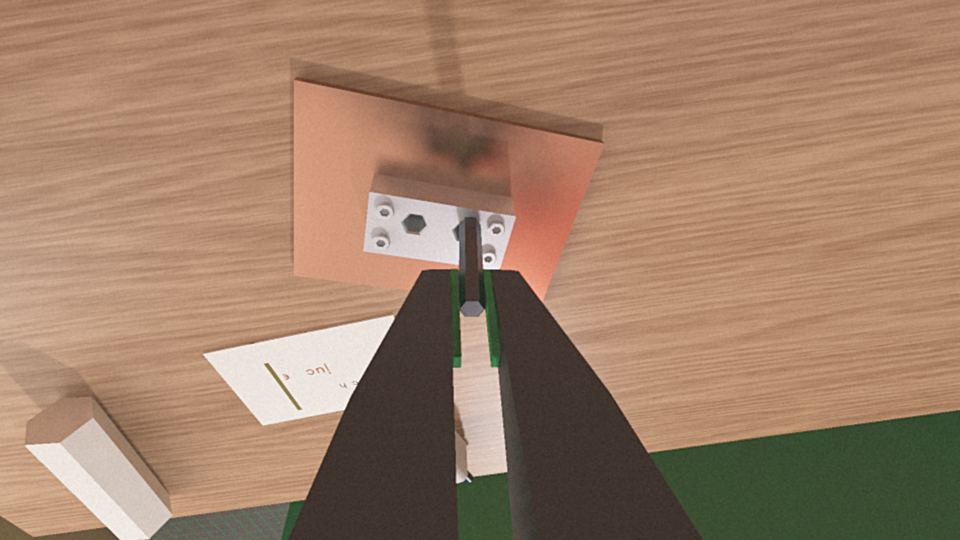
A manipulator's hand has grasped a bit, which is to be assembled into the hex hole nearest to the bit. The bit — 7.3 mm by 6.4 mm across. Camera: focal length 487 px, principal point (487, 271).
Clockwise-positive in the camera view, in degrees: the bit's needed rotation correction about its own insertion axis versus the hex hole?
10°
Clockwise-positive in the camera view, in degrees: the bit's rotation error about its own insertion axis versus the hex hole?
-10°
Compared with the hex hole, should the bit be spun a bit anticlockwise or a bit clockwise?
clockwise
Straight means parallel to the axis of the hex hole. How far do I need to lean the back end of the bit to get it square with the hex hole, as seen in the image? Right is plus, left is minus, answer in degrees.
2°
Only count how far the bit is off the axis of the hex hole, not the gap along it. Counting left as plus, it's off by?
-1.8 mm
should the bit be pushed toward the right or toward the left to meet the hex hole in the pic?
toward the left
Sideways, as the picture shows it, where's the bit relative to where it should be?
Too far right
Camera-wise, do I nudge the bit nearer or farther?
farther
